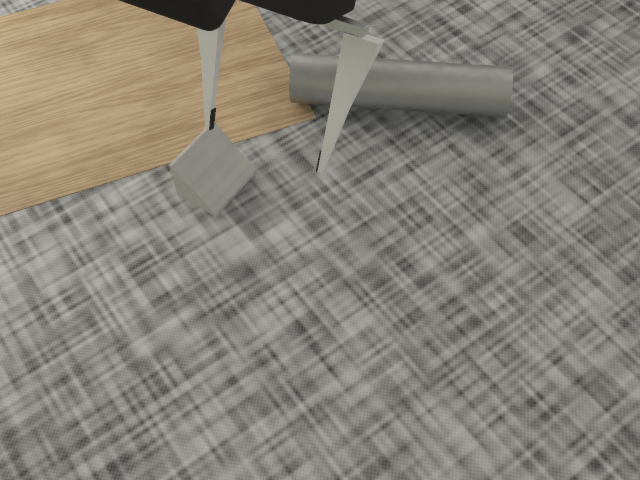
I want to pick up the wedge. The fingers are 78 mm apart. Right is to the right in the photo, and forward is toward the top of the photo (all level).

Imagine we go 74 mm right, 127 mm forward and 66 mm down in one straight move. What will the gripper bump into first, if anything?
The solid steel rod
